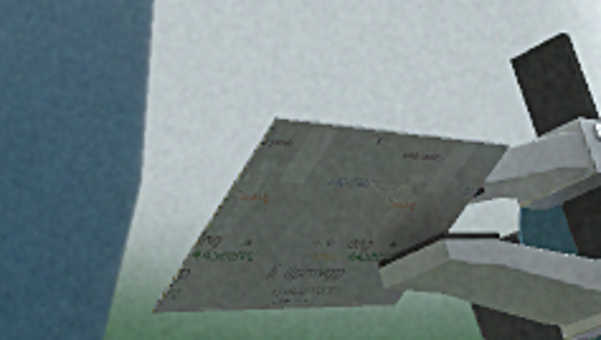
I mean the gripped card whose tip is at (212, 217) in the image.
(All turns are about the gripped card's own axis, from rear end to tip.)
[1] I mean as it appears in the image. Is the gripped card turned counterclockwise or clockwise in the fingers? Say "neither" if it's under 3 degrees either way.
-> Counterclockwise

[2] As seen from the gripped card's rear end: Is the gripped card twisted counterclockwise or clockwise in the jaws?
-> Clockwise

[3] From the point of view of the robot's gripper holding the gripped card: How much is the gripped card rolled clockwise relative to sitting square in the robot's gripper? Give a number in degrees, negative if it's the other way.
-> 28

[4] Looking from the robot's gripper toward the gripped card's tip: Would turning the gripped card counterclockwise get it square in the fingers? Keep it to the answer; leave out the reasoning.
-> Yes
